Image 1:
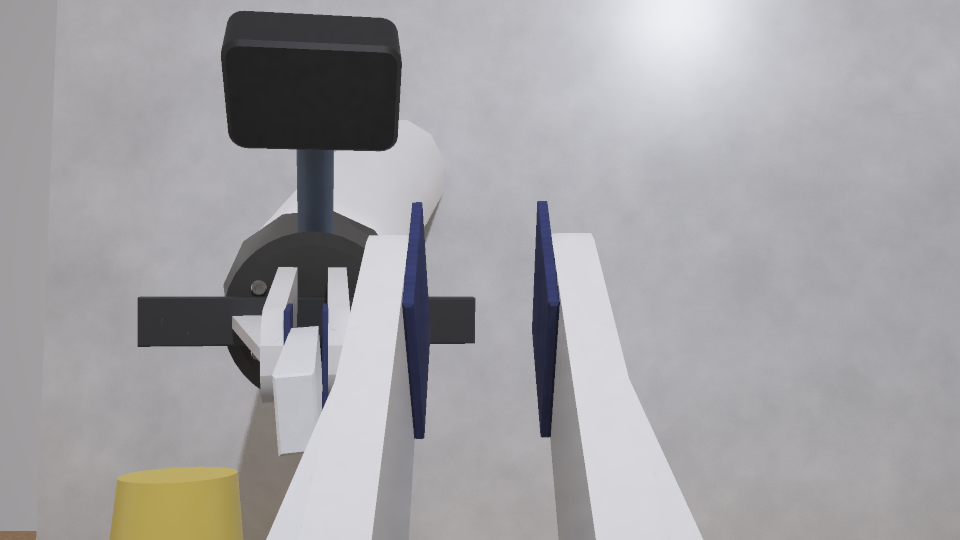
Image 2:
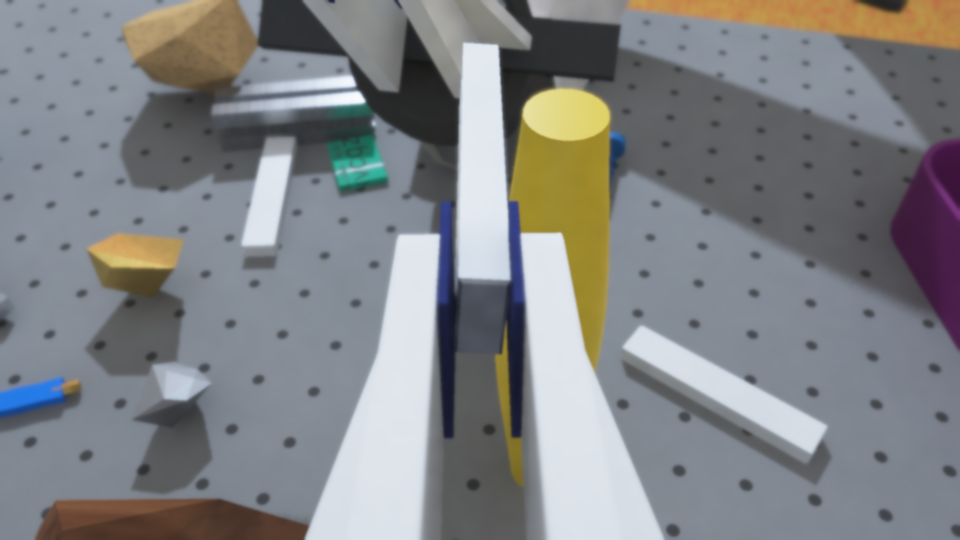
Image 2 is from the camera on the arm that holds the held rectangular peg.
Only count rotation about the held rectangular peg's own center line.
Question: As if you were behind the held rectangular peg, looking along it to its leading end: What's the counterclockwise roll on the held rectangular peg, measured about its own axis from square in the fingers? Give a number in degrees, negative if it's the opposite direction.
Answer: -4.6

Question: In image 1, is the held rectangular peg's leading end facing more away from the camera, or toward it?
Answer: Toward

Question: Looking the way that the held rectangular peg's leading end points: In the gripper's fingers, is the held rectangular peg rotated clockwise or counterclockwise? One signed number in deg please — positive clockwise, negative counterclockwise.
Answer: 4.6

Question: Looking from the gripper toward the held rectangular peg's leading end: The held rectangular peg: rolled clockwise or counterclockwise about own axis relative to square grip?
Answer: Clockwise
